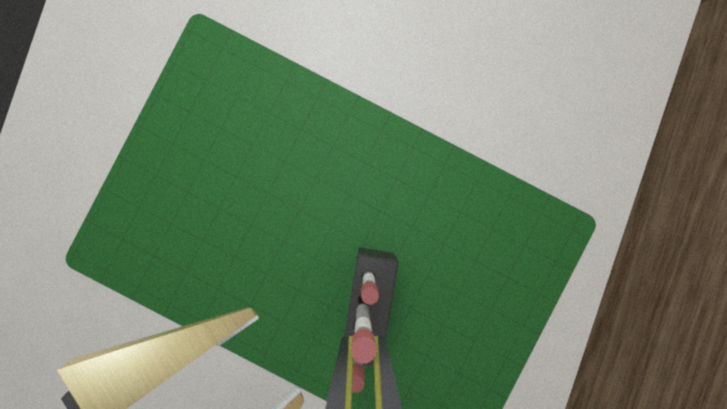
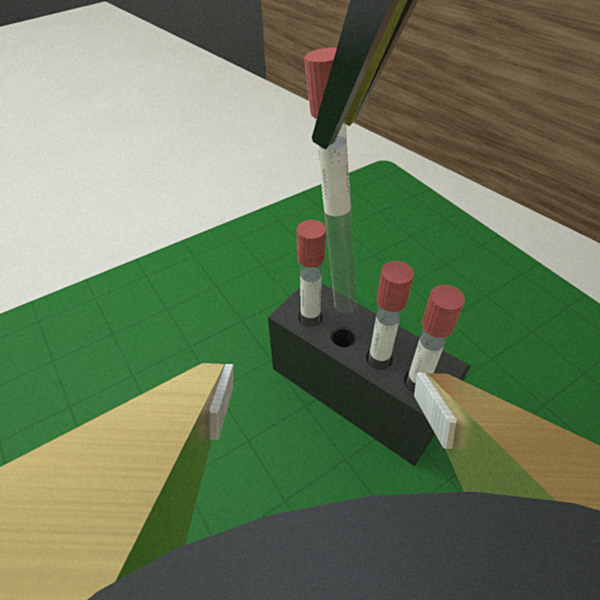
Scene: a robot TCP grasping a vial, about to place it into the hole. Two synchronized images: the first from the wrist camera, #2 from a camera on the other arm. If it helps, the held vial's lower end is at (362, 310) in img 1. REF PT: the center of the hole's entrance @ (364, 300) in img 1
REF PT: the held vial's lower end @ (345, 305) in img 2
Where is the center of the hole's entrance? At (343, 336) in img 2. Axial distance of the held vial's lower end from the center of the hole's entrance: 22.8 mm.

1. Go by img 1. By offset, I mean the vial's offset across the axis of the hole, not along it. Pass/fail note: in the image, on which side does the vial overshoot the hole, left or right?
Left
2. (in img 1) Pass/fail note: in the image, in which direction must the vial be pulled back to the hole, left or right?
Right
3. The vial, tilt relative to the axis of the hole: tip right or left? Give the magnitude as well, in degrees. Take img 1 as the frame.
0 degrees
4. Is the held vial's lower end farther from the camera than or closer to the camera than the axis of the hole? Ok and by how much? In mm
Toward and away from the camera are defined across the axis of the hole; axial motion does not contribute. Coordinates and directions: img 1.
0 mm
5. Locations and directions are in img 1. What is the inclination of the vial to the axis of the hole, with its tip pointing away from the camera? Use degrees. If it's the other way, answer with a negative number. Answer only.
8
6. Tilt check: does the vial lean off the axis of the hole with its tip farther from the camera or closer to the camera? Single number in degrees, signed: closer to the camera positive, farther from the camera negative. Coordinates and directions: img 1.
-8
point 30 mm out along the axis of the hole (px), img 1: (365, 313)
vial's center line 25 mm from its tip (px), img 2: (341, 257)
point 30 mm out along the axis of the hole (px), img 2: (348, 291)
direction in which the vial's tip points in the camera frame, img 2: [0.13, 0.71, 0.69]
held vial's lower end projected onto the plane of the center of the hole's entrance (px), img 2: (342, 339)
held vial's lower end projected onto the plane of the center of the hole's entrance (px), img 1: (362, 300)
